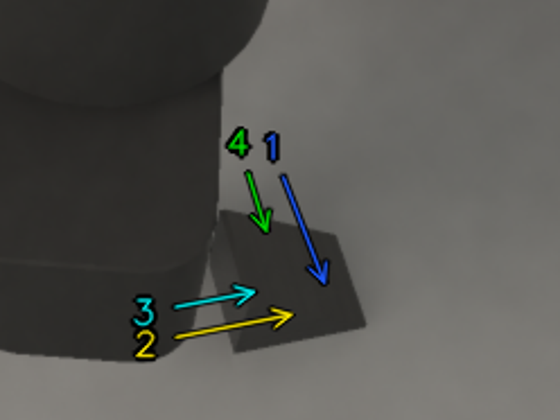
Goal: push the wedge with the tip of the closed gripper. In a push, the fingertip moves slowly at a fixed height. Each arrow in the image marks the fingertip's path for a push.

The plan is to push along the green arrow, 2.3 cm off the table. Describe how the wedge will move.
It slides along with almost no turn.
